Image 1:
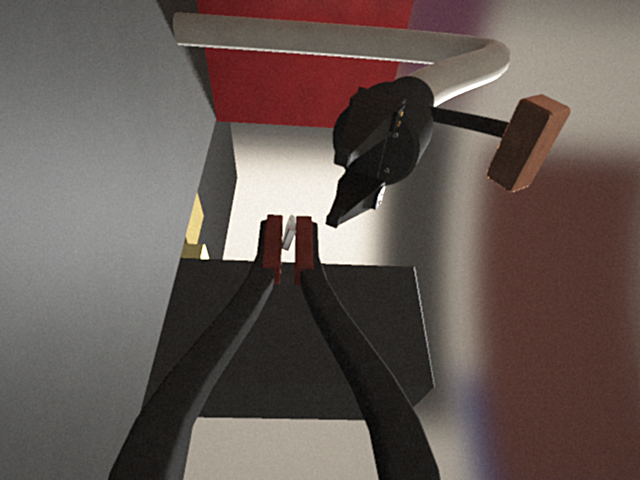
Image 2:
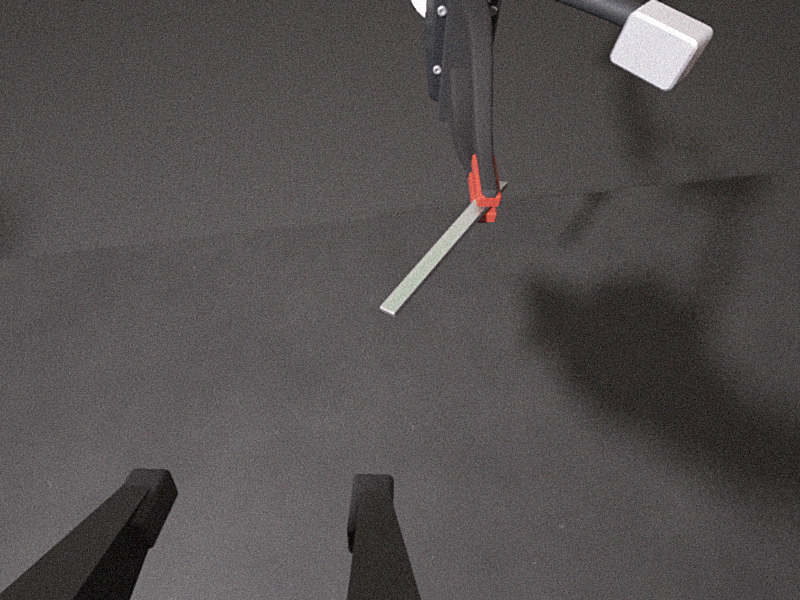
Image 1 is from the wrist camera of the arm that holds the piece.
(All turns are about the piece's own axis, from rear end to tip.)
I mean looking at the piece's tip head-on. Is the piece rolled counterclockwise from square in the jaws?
yes

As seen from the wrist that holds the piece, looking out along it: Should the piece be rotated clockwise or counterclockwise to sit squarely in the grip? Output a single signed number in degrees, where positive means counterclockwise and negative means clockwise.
19

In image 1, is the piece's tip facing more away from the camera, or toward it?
away
